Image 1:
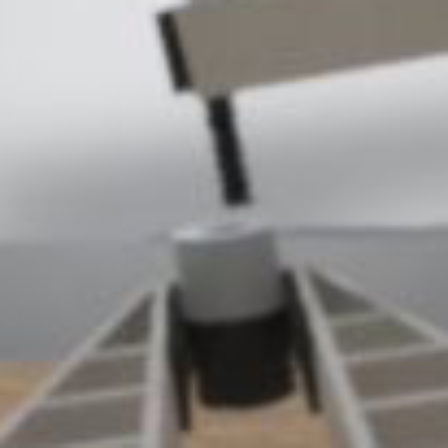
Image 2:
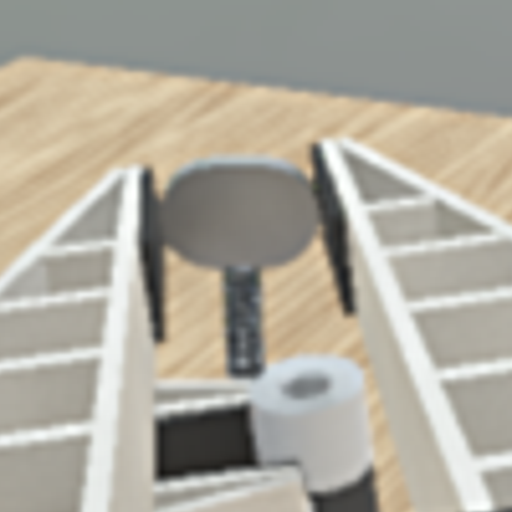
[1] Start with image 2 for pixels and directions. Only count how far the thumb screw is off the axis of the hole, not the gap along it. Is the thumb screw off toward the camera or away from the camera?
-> toward the camera
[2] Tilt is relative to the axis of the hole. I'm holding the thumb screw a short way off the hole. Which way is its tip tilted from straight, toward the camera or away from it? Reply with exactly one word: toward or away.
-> toward
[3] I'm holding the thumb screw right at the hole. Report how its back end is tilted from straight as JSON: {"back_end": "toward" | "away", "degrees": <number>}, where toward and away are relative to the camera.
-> {"back_end": "away", "degrees": 2}
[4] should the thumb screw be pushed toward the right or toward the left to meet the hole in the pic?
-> toward the right
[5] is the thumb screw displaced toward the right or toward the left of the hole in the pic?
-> toward the left
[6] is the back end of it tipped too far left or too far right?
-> right
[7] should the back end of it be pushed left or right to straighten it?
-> left
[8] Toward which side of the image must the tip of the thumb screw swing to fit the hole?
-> Right
